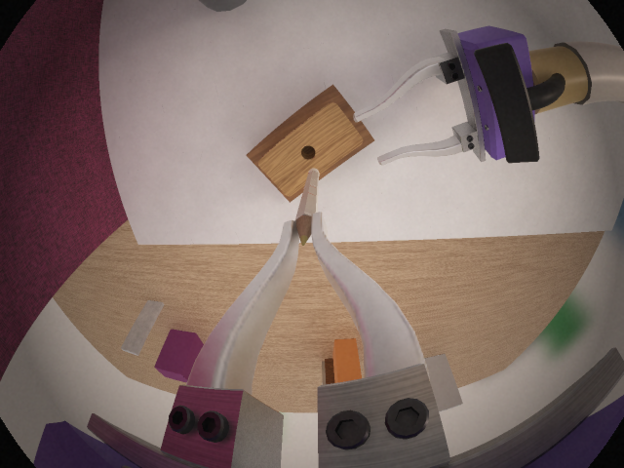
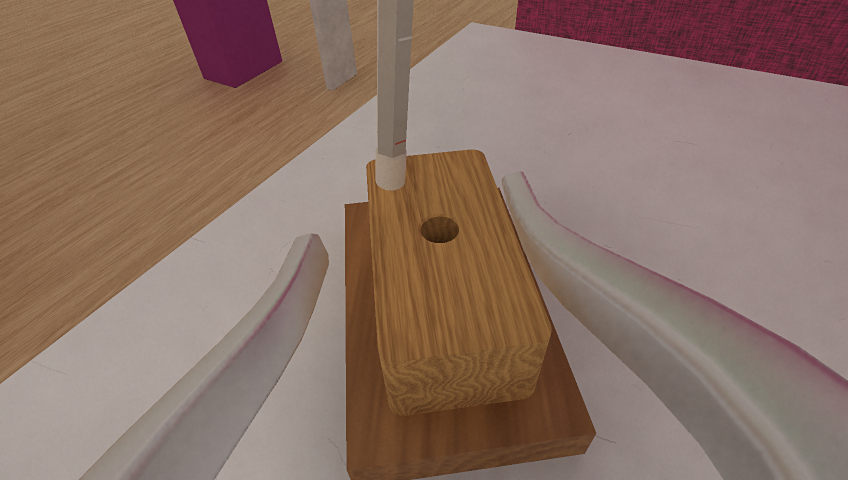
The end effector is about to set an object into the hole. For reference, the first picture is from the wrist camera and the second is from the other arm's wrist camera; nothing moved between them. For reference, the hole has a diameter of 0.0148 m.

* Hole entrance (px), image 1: x=308, y=152
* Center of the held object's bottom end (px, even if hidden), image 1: x=313, y=173
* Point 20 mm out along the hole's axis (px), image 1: x=308, y=156
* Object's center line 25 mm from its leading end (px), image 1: x=313, y=178
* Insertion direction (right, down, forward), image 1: [-0.01, -0.52, 0.85]
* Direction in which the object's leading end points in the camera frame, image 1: [0.04, -0.44, 0.90]
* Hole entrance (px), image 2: x=439, y=227
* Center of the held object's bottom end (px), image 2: x=390, y=182
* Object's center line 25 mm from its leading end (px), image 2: x=391, y=122
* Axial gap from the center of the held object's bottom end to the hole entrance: 19.0 mm
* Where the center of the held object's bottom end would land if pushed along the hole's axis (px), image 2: x=394, y=221
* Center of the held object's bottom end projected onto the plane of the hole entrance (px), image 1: x=313, y=168

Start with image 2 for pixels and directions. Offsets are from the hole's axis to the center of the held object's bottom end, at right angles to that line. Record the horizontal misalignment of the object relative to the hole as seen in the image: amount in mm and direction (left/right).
17.4 mm left

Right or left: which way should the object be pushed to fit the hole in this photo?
It should be pushed to the right.

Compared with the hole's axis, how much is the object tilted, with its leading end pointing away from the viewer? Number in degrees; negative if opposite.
1

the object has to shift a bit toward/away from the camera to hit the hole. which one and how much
toward, 5.1 mm

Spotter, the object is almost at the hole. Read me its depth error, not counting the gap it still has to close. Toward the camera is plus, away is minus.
-5.1 mm

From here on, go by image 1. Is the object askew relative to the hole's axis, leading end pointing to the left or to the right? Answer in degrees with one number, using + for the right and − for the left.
2

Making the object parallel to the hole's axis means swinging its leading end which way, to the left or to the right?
Left

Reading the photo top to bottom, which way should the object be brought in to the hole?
Toward the top

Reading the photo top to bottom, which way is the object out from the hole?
Toward the bottom
